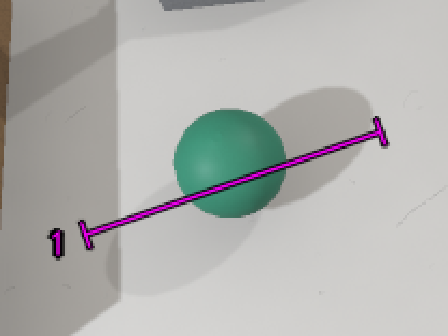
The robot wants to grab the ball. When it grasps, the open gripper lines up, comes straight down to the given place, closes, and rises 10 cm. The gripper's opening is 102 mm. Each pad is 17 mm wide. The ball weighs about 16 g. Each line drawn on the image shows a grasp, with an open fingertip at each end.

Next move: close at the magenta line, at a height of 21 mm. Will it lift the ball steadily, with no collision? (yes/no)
yes
